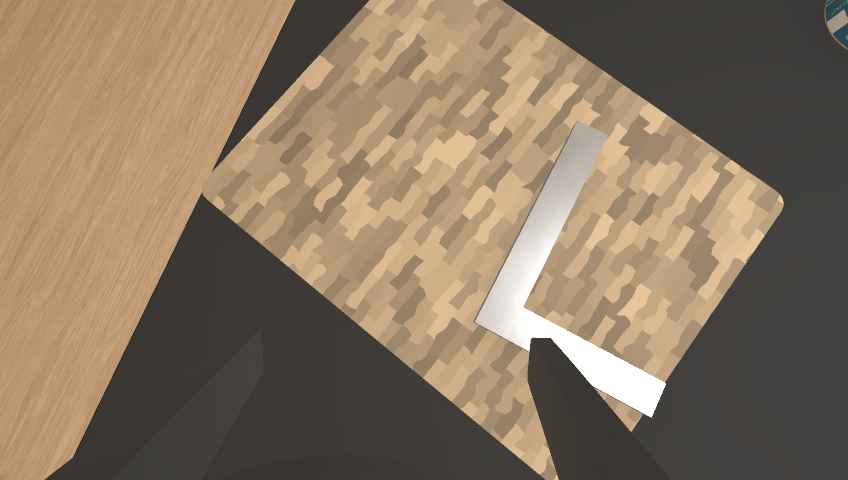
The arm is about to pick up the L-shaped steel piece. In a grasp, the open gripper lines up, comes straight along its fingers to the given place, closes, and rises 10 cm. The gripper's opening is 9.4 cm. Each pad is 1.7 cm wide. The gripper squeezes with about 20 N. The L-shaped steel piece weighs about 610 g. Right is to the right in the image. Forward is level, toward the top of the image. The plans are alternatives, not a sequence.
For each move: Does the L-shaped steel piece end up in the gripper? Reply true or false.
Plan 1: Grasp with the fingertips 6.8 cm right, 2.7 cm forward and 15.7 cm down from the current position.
false
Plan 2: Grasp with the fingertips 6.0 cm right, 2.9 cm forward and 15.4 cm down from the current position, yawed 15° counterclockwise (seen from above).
false
